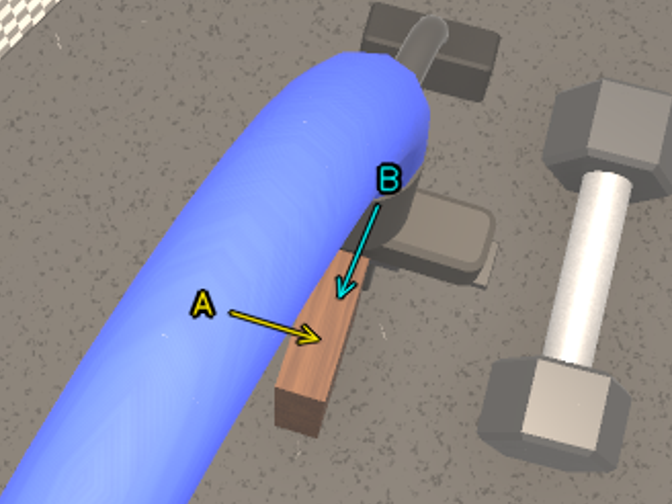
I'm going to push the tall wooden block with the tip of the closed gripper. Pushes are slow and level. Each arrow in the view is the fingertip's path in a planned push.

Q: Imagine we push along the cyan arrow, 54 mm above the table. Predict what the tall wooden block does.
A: It slides along with almost no turn.
